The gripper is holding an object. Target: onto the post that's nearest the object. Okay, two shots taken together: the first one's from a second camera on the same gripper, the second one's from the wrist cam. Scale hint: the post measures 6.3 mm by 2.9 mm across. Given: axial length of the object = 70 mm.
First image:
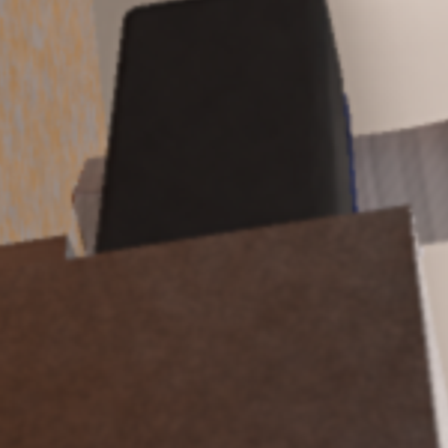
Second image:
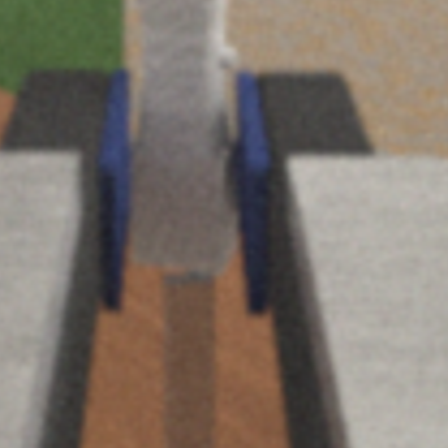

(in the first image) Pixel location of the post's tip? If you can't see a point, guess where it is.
(76, 271)

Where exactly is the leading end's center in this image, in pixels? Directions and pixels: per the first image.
(92, 238)

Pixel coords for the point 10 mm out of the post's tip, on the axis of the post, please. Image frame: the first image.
(191, 253)

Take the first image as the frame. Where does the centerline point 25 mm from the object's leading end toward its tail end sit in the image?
(377, 192)

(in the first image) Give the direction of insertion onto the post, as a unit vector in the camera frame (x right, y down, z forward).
[-0.98, 0.16, 0.08]

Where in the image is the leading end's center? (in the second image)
(184, 256)

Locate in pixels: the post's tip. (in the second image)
(188, 277)

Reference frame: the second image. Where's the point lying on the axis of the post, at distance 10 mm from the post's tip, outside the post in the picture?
(188, 202)

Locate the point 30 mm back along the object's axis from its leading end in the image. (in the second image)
(182, 29)

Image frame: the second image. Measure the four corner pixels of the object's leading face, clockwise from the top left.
(148, 237), (237, 248), (222, 276), (129, 264)

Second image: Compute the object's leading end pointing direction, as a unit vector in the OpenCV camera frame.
[0.03, 0.98, 0.20]

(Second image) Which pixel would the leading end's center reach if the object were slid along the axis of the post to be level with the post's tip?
(184, 265)

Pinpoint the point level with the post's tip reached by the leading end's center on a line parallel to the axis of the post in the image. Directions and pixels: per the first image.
(78, 240)

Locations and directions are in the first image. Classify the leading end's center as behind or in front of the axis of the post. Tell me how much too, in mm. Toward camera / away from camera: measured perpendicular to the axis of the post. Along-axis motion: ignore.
behind, 2.2 mm

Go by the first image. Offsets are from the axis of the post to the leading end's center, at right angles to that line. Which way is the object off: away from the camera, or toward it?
away

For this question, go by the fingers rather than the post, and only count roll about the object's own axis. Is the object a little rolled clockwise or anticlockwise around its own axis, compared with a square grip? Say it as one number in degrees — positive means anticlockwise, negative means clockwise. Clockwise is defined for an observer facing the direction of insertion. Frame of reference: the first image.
-15

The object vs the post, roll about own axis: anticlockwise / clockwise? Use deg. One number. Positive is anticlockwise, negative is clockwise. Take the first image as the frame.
-24

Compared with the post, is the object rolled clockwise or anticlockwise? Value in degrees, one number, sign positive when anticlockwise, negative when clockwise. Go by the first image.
-24

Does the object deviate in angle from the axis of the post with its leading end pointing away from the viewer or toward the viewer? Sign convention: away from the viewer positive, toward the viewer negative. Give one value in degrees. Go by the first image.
0
